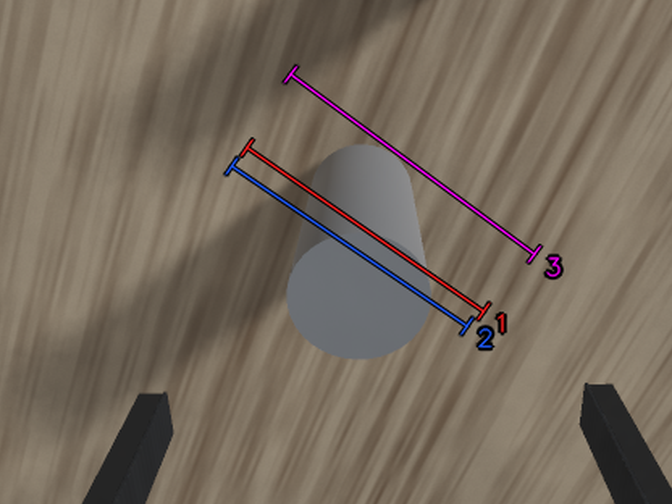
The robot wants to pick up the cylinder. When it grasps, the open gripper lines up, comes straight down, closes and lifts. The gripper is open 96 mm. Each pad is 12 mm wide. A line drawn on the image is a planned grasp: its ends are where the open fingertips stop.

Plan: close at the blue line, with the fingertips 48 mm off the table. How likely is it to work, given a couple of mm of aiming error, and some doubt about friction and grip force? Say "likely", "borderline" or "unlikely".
likely
